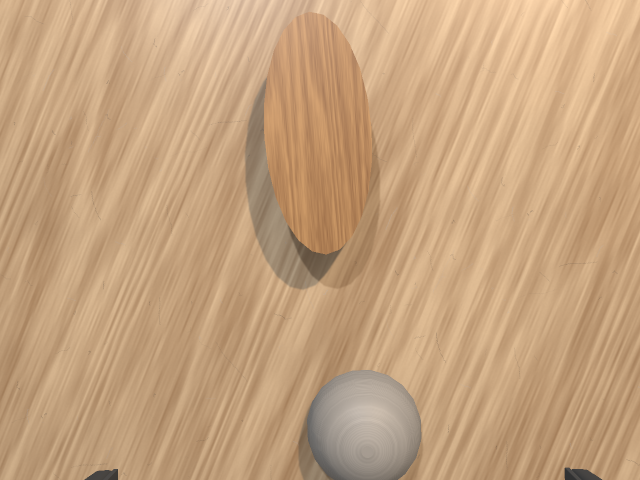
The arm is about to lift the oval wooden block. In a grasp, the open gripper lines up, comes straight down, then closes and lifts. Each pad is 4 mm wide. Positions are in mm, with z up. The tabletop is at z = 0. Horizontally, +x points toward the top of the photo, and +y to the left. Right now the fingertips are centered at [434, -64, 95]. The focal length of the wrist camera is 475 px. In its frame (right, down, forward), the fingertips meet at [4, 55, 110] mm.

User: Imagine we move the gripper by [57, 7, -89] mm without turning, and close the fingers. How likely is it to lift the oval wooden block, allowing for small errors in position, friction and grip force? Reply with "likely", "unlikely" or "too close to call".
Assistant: too close to call

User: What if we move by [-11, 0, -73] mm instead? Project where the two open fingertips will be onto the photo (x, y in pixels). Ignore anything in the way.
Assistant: [203, 411] and [471, 409]
